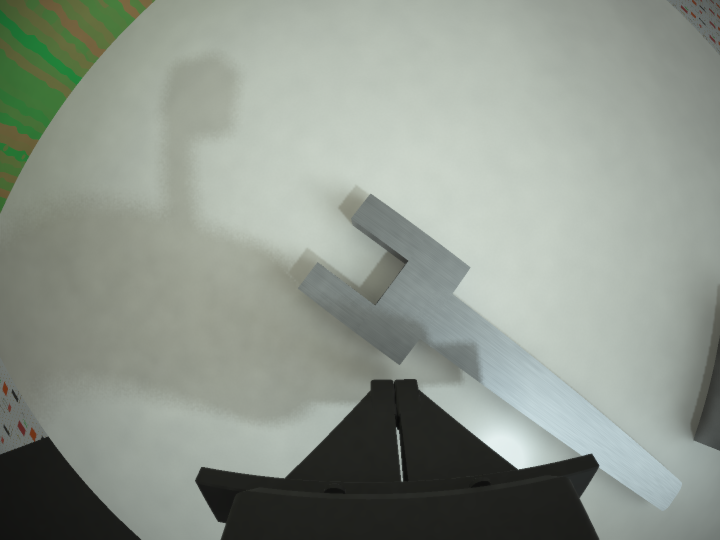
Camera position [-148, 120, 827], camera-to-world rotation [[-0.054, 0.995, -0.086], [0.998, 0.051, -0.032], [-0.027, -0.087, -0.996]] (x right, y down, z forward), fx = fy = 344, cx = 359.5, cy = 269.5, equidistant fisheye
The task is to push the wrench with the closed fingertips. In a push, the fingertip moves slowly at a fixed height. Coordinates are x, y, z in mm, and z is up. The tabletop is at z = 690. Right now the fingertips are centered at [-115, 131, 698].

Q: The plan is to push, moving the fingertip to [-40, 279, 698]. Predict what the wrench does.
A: It slides along with almost no turn.
